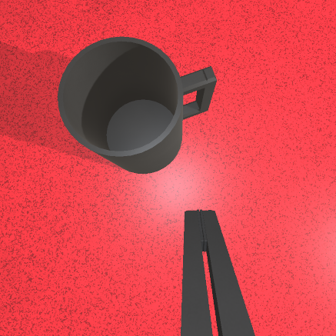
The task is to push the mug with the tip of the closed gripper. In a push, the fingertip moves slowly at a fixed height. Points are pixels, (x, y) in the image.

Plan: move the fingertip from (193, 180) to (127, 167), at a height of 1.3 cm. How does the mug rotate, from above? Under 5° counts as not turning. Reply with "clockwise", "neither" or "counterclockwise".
clockwise
